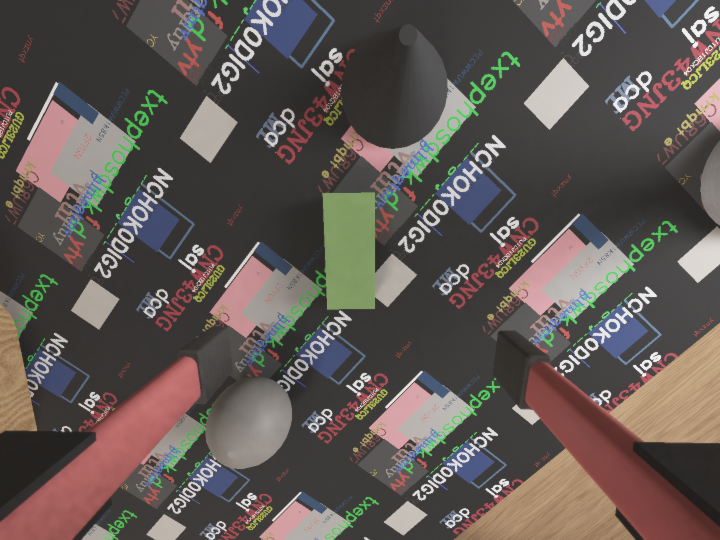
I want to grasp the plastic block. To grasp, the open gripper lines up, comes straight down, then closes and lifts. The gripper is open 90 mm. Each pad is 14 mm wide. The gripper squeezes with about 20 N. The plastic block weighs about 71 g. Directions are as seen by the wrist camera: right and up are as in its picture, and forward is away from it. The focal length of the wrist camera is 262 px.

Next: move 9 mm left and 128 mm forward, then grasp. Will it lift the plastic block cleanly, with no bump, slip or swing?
Yes

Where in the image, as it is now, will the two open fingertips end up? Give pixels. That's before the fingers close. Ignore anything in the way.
(296, 303) and (404, 304)
